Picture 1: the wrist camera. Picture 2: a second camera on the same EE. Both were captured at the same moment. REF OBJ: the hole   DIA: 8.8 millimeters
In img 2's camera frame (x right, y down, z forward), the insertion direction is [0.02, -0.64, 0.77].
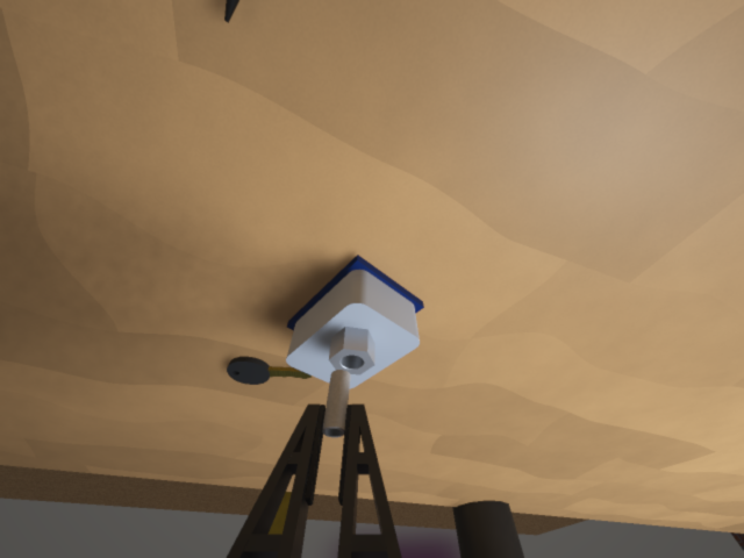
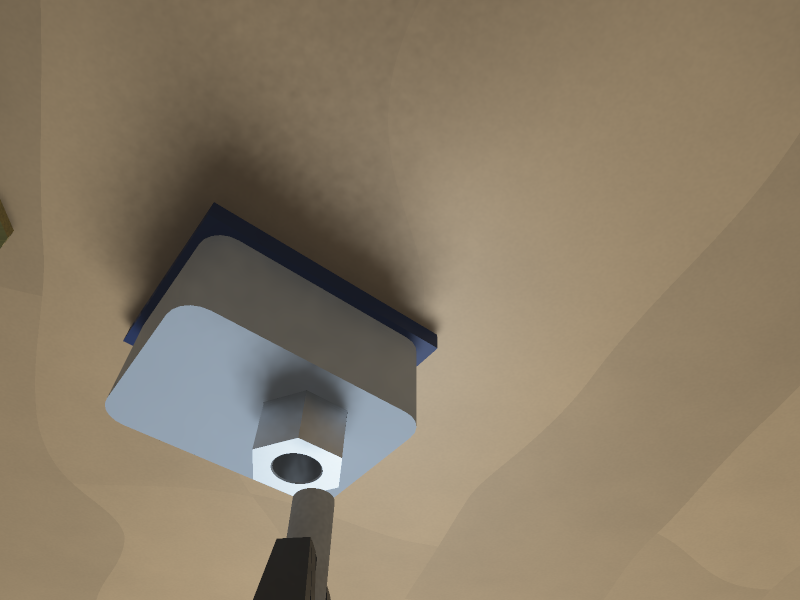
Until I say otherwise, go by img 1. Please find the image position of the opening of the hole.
(352, 362)

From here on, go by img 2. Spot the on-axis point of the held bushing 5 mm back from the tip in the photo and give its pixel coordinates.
(310, 528)

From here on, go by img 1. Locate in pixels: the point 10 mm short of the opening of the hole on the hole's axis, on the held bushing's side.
(350, 386)

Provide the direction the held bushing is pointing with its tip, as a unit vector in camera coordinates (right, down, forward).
[0.00, -0.62, 0.78]

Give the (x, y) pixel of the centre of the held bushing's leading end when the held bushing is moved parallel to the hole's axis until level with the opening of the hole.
(342, 355)

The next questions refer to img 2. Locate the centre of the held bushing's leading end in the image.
(313, 500)

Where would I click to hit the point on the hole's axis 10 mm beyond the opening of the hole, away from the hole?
(287, 520)

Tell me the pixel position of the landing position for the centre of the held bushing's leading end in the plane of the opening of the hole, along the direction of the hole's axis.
(319, 457)

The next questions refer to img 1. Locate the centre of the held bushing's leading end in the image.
(340, 375)

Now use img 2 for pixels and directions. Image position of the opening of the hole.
(296, 468)

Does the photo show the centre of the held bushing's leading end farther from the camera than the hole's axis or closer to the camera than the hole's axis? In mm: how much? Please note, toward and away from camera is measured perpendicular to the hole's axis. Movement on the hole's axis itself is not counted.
4.4 mm closer

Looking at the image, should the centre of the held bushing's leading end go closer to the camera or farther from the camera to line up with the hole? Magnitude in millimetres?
4.4 mm farther
